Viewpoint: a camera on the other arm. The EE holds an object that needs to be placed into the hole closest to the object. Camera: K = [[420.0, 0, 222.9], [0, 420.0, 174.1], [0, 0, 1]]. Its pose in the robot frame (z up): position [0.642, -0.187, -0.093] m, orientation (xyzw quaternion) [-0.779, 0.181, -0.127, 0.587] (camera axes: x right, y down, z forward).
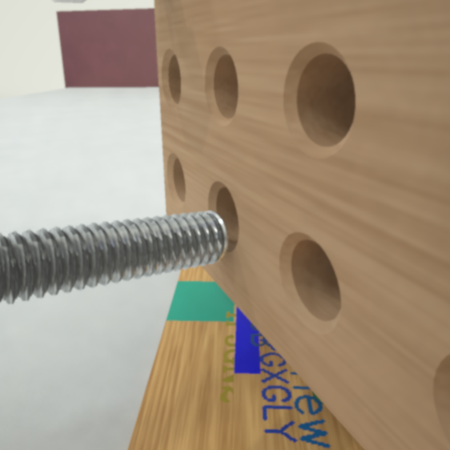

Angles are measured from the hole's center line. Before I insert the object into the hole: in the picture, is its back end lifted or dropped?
Lifted
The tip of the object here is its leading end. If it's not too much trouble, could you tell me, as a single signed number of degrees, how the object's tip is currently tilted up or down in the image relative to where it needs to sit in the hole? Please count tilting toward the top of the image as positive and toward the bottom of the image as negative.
-3°
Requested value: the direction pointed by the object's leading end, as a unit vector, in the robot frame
[0.96, 0.22, -0.16]
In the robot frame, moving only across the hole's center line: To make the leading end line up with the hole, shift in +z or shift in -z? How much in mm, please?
+z, 6 mm
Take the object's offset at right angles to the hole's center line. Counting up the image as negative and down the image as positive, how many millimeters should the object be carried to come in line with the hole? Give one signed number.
-5 mm
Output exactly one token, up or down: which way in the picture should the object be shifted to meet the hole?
up
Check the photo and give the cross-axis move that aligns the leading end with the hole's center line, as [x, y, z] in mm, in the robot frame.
[0.0, -0.3, 6.0]
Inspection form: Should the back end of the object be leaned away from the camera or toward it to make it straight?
The back end should be leaned 15° away from the camera.
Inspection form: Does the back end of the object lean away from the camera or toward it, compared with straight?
The back end leans 15° toward the camera.
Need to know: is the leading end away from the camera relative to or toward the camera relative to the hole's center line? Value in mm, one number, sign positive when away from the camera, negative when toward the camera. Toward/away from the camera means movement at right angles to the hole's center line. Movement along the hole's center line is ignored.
3
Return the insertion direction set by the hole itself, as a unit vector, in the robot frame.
[1.00, 0.00, 0.00]
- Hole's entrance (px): (222, 216)
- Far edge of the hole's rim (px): (211, 219)
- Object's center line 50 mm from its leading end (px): (38, 263)
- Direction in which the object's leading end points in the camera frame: [0.78, -0.03, 0.63]
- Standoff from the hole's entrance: 3 mm
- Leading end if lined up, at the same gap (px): (213, 218)
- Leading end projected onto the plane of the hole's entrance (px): (222, 234)
